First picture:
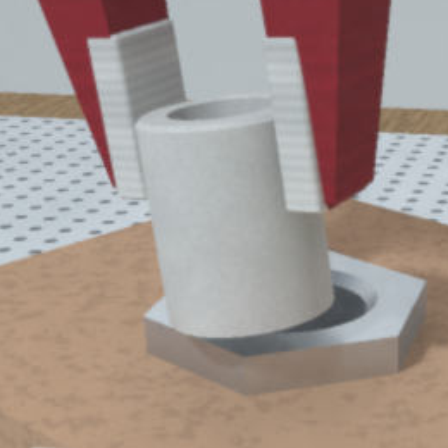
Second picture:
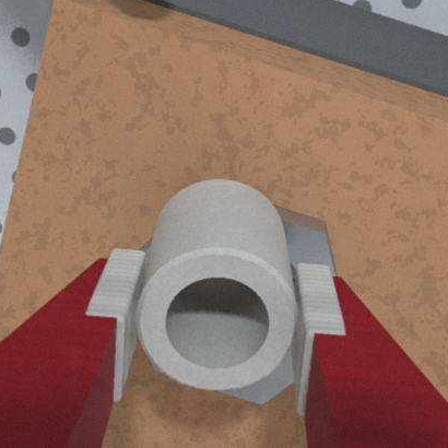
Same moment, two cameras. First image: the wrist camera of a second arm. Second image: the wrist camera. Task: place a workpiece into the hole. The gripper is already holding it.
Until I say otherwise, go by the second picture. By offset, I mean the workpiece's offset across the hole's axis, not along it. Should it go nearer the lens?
No
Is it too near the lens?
Yes
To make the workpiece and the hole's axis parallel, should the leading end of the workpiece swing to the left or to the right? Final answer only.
Right
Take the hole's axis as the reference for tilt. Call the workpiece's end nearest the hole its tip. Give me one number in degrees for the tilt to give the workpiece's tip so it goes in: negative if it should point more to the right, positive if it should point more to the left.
-6°
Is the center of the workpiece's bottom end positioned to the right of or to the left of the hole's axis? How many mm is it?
Left, 6.4 mm
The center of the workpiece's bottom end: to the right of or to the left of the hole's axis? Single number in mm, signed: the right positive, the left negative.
-6.4
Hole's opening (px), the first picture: (289, 297)
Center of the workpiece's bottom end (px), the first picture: (251, 307)
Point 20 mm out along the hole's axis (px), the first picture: (284, 183)
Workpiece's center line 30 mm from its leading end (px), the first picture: (222, 114)
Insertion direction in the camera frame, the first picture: [0.01, 0.92, 0.38]
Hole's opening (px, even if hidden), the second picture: (236, 305)
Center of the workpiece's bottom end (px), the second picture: (219, 241)
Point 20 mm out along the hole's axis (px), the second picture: (225, 358)
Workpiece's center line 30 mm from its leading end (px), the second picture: (217, 320)
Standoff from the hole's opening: 4.9 mm
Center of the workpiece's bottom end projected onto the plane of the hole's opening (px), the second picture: (222, 231)
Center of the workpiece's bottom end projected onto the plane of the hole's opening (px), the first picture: (253, 336)
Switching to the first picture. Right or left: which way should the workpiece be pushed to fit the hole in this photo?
It should be pushed to the right.
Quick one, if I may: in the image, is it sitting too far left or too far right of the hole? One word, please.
left
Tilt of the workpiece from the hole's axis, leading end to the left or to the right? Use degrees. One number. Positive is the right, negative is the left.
5
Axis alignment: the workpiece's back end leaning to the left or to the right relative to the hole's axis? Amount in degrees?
Left, 5°
